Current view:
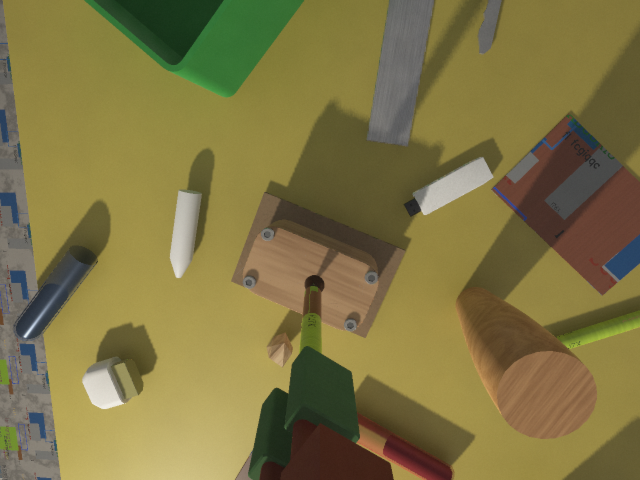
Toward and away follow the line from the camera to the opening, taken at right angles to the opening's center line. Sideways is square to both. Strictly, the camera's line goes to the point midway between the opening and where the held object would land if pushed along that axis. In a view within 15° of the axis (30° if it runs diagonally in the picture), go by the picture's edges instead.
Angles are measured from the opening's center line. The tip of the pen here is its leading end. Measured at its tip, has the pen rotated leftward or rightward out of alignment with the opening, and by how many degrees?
Leftward, 7°
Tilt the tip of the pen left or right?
Right
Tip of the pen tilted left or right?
Left
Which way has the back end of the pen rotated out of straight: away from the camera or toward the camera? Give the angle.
Away from the camera, 3°
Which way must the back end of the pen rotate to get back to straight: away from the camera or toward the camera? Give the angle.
Toward the camera, 3°
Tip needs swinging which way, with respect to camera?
Away from the camera.
